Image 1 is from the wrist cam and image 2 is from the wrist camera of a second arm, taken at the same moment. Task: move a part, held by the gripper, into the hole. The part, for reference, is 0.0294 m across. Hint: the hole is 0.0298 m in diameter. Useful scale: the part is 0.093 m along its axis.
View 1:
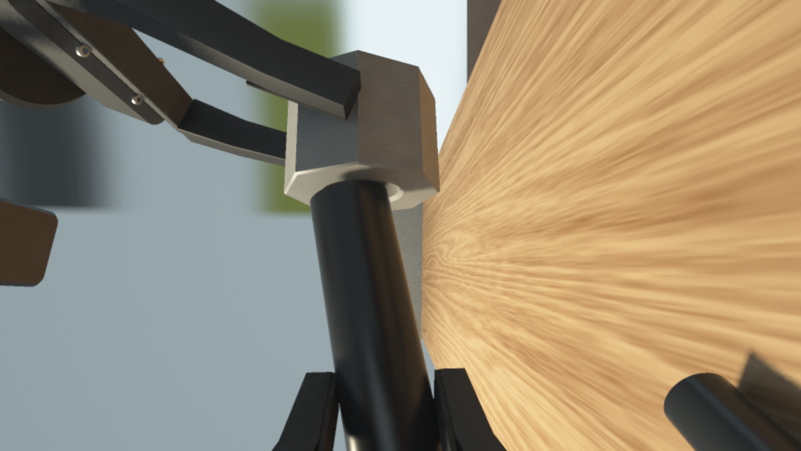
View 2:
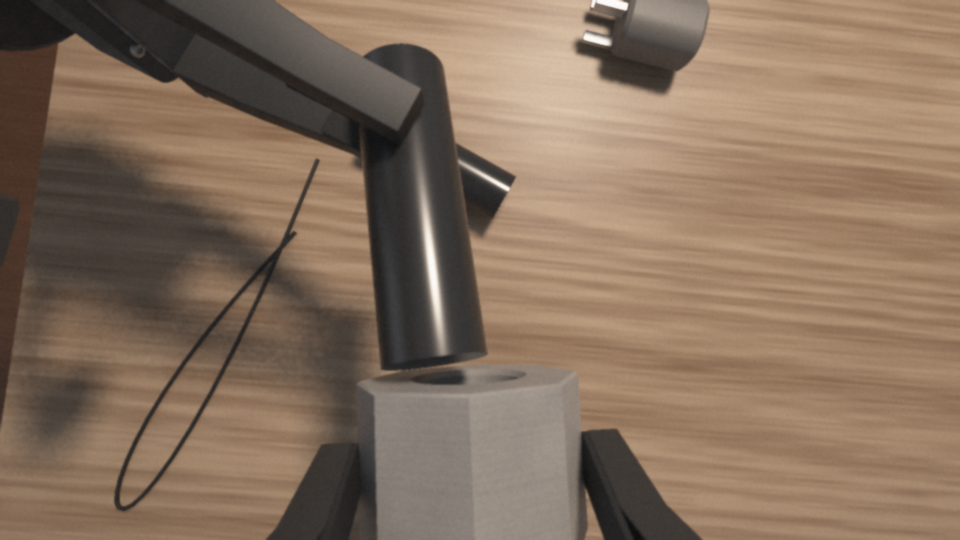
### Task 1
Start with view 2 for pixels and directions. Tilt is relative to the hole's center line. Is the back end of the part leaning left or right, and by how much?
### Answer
Left, 5°
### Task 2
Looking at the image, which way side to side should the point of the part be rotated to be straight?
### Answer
Left
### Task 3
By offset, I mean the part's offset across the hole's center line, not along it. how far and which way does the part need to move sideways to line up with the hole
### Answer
9.0 mm right
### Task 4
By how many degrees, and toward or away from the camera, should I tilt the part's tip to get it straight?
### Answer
11 degrees, away from the camera.
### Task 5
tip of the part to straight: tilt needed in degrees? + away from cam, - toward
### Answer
+11°
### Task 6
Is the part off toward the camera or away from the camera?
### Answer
toward the camera
